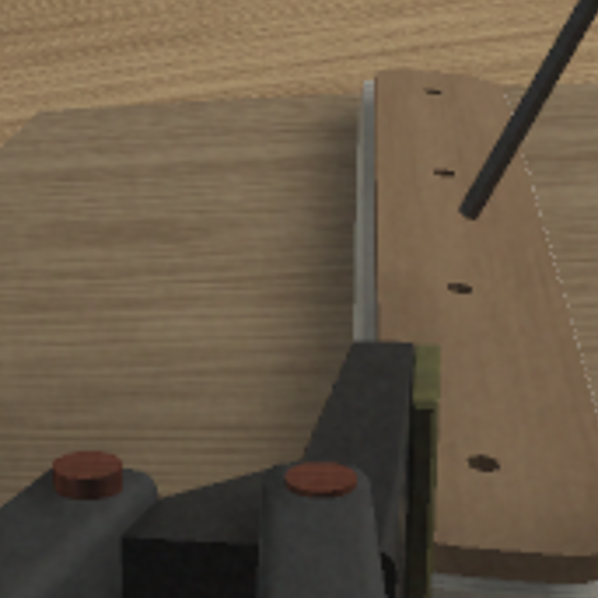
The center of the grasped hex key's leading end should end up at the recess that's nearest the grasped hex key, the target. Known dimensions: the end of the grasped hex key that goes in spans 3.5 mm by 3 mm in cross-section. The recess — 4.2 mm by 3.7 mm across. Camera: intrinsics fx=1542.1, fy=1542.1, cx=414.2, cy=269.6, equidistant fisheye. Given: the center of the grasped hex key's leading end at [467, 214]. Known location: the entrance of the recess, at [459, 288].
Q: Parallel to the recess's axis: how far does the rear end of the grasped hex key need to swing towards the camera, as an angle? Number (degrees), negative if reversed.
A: -5
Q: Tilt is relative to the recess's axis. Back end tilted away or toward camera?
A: toward
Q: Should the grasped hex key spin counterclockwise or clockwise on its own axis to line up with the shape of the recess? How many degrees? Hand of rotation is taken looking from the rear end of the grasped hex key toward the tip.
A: Unclear from this view: somewhere between 9° clockwise and 58° counterclockwise. A closer look or another angle would help.
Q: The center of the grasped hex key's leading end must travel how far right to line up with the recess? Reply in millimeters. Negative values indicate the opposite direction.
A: 0.5
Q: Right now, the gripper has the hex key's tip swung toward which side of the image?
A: Left
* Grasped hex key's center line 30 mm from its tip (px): [568, 40]
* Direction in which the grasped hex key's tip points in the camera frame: [-0.45, 0.78, 0.44]
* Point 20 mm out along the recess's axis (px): [479, 158]
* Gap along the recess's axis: 10.6 mm
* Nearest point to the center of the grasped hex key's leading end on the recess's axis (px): [470, 220]
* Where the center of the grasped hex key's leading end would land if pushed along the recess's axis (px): [457, 281]
